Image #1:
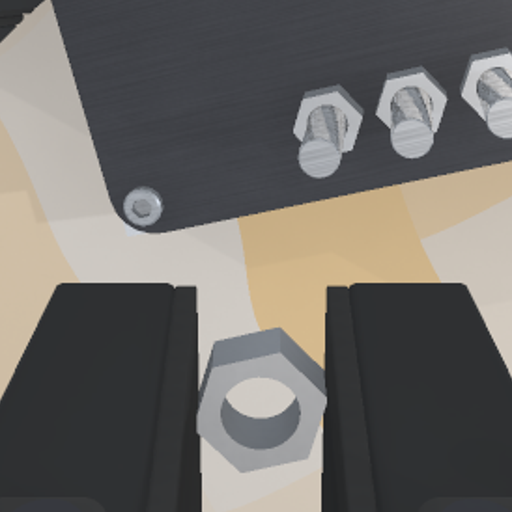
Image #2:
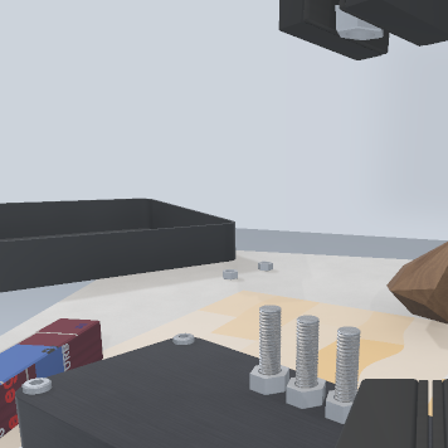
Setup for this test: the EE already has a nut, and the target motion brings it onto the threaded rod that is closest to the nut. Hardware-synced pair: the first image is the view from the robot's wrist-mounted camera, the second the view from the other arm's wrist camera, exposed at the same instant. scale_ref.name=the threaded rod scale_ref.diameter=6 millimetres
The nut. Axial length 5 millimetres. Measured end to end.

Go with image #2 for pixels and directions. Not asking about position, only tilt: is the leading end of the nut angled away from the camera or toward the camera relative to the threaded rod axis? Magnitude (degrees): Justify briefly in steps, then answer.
If it were straight, the nut would be seen about 98° from end-on
It's seen about 103° from end-on
Its back end leans 103 - 98 = 5° away from the camera, so its leading end points toward the camera
=> Toward, 5°
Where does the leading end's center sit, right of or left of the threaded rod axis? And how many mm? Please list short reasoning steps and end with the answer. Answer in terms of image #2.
Leading end at (360, 34), threaded rod at (348, 330)
Gap along the axis ≈ 68.6 mm
Pushed straight on, it lands at (347, 330)
Its miss has a component of 1.8 px left
Scale that way ≈ 4.01 px/mm
Offset = 1.8 / 4.01 = 0.4 mm
=> Left, 0.4 mm
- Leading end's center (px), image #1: (260, 383)
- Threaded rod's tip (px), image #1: (318, 158)
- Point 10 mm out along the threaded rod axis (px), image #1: (313, 180)
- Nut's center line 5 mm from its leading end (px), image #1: (260, 413)
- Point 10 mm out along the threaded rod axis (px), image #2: (350, 292)
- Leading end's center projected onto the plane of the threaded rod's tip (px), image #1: (318, 154)
